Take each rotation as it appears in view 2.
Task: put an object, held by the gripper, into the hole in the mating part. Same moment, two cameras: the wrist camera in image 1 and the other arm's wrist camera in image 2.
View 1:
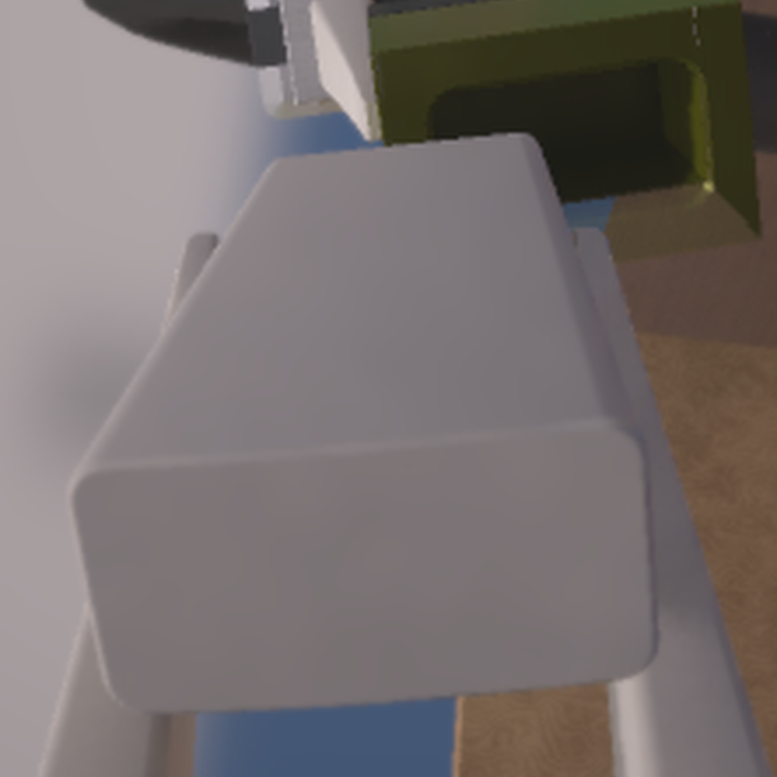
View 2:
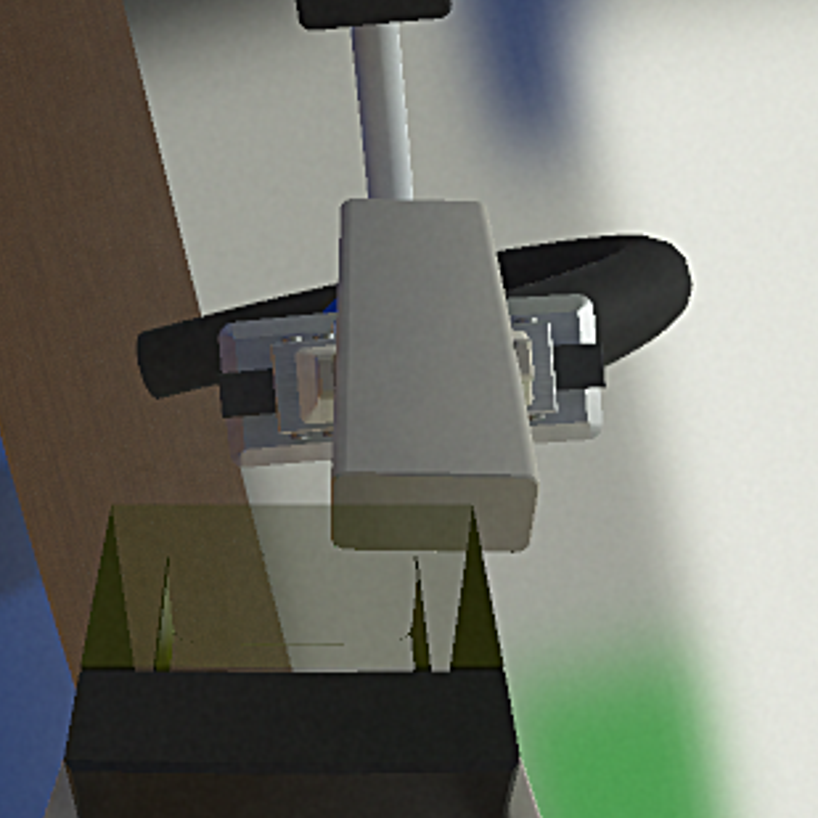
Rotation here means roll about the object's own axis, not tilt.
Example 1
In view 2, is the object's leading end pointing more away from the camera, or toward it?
toward

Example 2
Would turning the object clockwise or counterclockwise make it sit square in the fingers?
counterclockwise
